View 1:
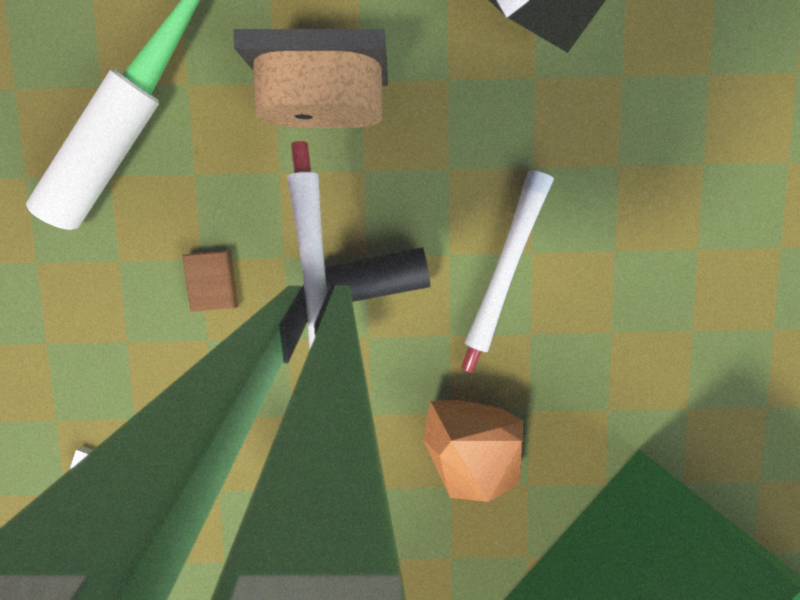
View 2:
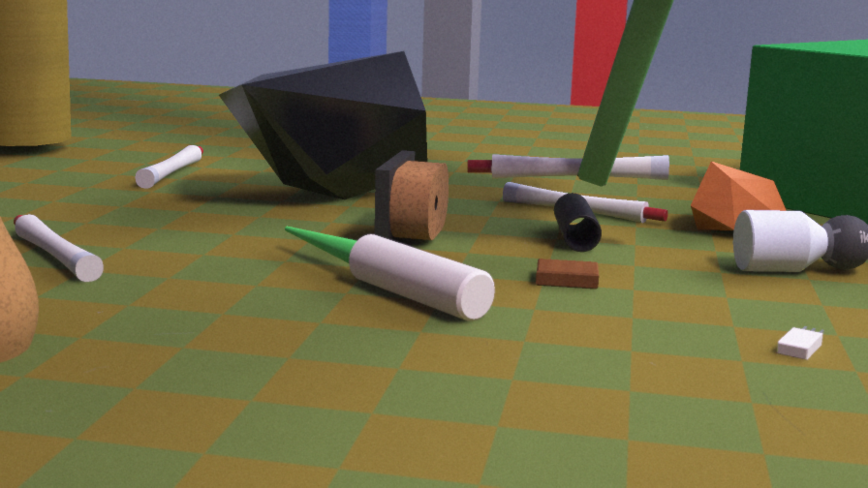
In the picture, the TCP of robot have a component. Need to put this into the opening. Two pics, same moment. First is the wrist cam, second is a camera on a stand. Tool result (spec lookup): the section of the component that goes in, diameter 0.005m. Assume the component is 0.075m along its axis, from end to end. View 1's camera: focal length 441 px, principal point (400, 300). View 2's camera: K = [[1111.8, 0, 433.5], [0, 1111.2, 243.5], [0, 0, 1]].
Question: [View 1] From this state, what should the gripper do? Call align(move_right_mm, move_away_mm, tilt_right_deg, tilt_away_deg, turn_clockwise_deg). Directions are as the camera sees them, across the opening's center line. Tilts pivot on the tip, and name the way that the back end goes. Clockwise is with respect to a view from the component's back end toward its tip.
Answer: align(1.6, 14.8, -5, 4, 0)
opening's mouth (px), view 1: (303, 116)
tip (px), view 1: (299, 143)
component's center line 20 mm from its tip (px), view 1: (307, 211)
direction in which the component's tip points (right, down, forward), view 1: [-0.09, -0.99, -0.08]
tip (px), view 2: (467, 166)
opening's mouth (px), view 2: (436, 202)
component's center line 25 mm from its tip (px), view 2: (533, 166)
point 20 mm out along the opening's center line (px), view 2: (487, 206)
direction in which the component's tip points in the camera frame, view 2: [-0.99, -0.02, 0.11]
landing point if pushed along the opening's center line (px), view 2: (438, 164)
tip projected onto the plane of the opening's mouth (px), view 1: (298, 102)
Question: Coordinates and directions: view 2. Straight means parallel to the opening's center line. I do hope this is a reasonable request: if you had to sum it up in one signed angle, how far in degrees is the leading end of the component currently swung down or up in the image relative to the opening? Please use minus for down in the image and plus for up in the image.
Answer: -4°
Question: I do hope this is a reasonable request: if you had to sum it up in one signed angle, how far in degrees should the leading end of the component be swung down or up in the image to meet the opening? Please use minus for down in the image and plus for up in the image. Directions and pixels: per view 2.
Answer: +4°
